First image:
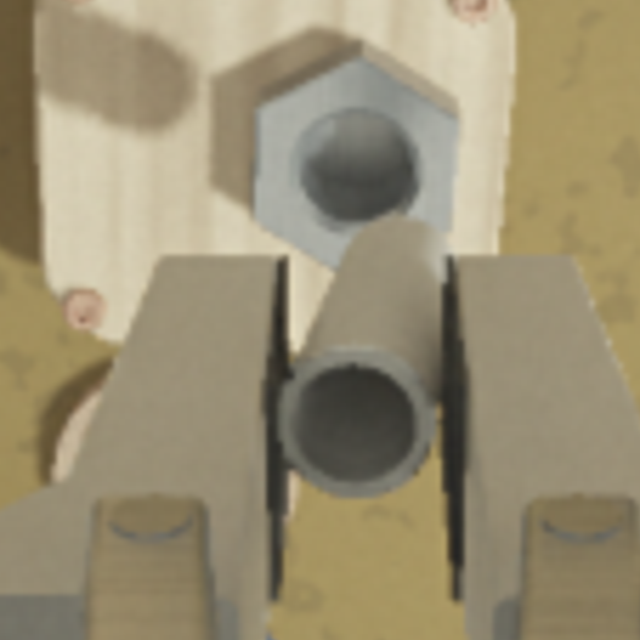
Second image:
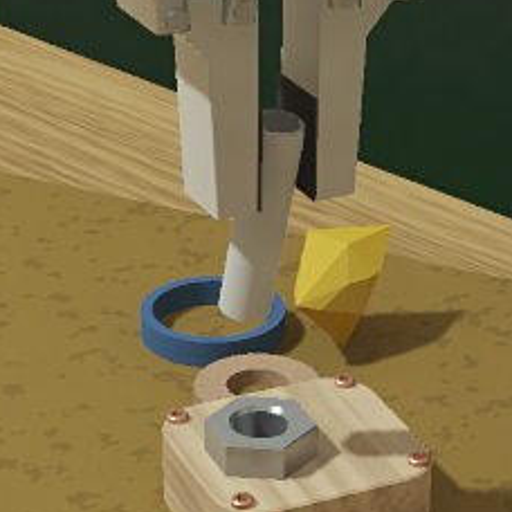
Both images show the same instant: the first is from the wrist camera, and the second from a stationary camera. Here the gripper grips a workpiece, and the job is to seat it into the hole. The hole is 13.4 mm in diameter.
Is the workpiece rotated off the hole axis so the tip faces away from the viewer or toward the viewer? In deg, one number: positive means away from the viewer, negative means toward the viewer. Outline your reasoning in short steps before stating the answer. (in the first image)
If it were straight, the workpiece would be seen about 22° from end-on
It's seen about 13° from end-on
Its tail end leans 22 - 13 = 9° toward the viewer, so its tip points away from the viewer
So: 9
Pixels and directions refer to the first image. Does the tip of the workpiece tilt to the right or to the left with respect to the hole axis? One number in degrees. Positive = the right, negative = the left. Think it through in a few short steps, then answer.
Tip at [399, 275]
30 mm back along its center line: [375, 354]
If it were straight, that would be at [405, 410]
The difference has a component of 29.5 px to the left
At about 11.83 px/mm, that's 29.5 / 11.83 = 2.5 mm
Its tail end leans asin(2.5 / 30) = 5° that way, so its tip points to the right
So: 5
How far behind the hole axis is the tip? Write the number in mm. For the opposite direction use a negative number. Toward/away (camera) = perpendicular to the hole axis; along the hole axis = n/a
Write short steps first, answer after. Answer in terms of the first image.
The first image: tip at [399, 275], hole at [355, 173]
The second image: tip at [244, 307], hole at [261, 421]
Let g be the gap along the axis, d the offset away from the first image's camera, and s the offset to the right in the first image
s ≈ 4.6 mm
In the first image it looks 10.1 mm out along the axis: 0.33 g + 0.94 d - 0.03 s = 10.1
In the second image it looks 26.2 mm out along the axis: 0.86 g + 0.45 d - 0.23 s = 26.2
Solving: g = 31.8 mm, d = -0.3 mm
So: -0.3
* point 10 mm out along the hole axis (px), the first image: [355, 202]
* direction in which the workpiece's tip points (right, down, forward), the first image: [0.09, -0.29, 0.95]
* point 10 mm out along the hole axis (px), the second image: [261, 384]
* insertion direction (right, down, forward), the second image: [-0.03, 0.90, 0.44]
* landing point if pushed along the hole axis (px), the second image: [244, 426]
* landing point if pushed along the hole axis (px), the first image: [395, 171]
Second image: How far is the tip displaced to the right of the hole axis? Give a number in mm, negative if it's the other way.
-4.0
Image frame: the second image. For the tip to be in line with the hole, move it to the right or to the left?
right
